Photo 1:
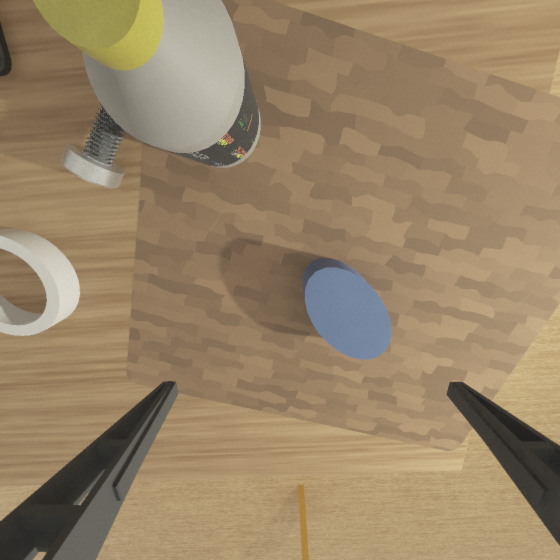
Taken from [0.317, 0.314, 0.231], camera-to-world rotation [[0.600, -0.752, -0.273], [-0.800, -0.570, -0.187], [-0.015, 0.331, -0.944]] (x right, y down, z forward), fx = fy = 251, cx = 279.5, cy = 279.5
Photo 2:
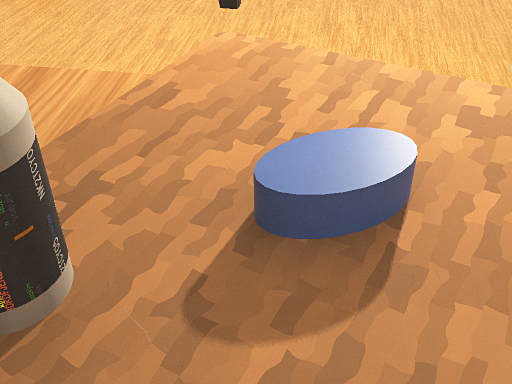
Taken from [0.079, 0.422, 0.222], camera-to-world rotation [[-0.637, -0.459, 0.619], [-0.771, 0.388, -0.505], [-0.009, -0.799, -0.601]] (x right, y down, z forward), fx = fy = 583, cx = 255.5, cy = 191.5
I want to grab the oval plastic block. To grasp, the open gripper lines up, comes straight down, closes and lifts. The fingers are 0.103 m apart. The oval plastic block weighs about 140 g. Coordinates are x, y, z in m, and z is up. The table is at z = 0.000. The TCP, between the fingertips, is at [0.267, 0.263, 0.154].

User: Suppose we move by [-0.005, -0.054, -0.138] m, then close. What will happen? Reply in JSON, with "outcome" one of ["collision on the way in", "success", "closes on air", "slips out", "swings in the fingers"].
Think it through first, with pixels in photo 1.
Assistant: Open fingertips: [282, 312] and [392, 312]
Their height above the table: 0.016 m
Way in: clear.
The fingers overlap it by 0.015 m from their tips.
Width at the pads: 0.070 m
Once gripped, the pads press on it about 20° from head-on.
Weight: about 140 g
Center of mass: [344, 308], 0.004 m horizontally from the middle of where it's gripped
The pads can hold that.
Answer: {"outcome": "success"}
